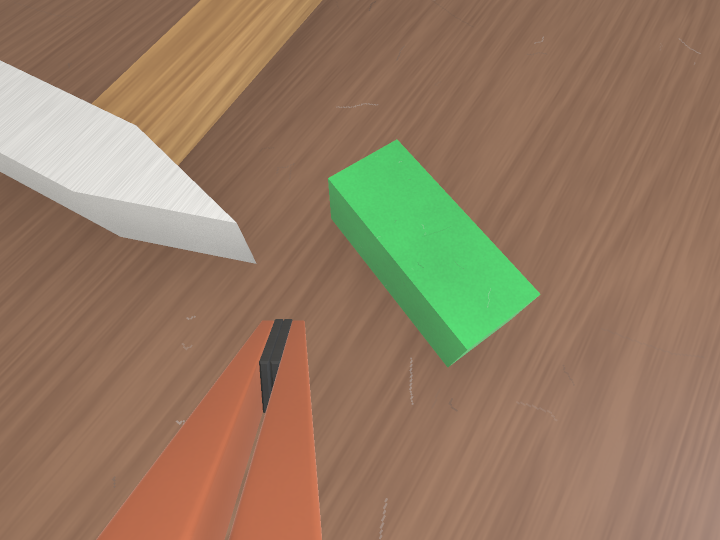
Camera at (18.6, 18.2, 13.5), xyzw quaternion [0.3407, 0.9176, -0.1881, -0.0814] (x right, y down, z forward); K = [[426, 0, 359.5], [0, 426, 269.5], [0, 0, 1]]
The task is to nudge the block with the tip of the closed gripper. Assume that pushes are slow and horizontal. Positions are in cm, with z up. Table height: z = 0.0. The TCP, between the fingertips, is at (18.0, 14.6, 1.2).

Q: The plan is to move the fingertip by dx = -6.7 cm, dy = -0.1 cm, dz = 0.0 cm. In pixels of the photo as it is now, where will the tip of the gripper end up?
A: (443, 210)

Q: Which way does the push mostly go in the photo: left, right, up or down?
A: right

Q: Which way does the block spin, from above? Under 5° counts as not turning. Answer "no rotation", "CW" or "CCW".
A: CW

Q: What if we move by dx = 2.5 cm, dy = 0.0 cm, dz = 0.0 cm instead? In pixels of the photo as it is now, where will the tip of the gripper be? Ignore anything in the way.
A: (212, 399)

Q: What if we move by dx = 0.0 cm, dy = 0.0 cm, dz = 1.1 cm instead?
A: (279, 330)
